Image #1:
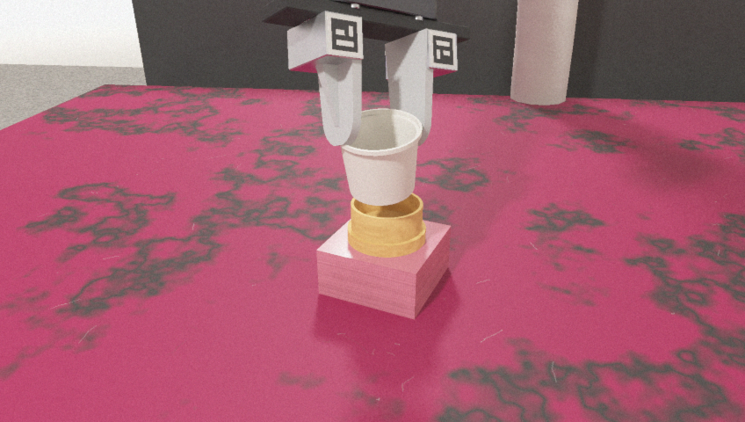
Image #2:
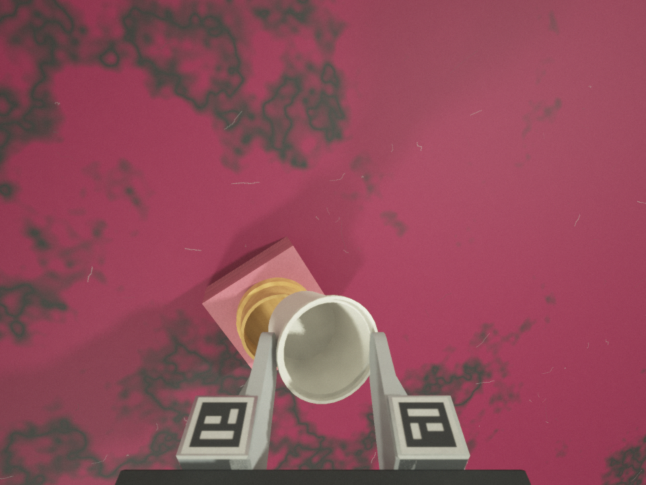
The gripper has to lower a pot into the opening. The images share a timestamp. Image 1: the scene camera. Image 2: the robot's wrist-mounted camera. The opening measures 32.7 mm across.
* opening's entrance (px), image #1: (386, 202)
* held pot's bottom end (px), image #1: (382, 186)
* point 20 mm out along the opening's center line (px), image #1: (387, 164)
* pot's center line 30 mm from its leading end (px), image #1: (378, 129)
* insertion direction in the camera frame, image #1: [0.00, 0.90, 0.44]
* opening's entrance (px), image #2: (280, 331)
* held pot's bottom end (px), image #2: (303, 326)
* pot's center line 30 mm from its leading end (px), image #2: (330, 350)
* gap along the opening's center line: 14 mm
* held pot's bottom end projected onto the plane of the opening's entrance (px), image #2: (298, 313)
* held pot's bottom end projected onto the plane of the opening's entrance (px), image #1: (381, 213)
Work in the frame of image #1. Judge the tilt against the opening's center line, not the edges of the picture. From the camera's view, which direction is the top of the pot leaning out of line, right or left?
Left
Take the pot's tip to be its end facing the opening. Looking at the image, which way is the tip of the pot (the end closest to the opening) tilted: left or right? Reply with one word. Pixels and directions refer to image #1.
right
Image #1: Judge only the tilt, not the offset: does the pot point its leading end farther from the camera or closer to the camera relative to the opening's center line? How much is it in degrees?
farther, 11.1°
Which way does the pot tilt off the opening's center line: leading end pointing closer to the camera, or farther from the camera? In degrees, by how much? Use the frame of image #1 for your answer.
farther, 11.1°
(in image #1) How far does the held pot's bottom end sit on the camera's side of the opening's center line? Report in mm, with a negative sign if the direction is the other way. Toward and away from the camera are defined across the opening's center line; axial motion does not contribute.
11
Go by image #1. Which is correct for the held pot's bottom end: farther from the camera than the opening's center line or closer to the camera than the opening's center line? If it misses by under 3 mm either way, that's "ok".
closer
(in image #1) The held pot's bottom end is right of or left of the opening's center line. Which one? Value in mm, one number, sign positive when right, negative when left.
-2
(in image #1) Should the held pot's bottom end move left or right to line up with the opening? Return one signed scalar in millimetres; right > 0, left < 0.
2
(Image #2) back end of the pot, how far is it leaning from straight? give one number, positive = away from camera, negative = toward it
-4.5°
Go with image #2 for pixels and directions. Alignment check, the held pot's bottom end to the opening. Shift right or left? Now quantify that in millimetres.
left, 10 mm
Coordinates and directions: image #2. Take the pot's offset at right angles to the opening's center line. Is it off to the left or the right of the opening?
right
